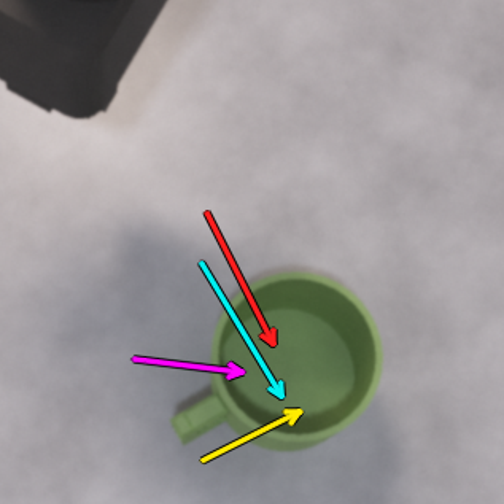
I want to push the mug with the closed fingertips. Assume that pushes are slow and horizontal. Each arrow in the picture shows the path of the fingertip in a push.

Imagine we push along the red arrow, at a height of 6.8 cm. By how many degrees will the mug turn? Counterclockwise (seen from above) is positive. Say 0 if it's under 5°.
0

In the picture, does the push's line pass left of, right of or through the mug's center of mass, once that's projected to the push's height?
Through it

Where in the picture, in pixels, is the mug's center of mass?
(280, 374)

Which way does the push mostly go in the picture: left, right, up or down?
down

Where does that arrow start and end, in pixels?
From (207, 213) to (273, 344)
